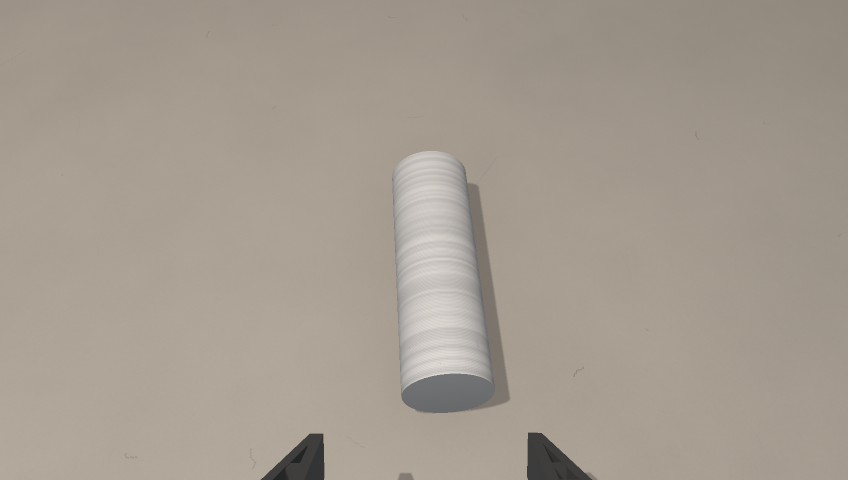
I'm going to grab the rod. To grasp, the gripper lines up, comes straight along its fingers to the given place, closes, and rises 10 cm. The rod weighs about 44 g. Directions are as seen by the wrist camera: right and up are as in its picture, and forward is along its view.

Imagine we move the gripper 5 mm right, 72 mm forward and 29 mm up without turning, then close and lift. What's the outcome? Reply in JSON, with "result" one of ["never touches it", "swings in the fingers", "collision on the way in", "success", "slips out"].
{"result": "success"}
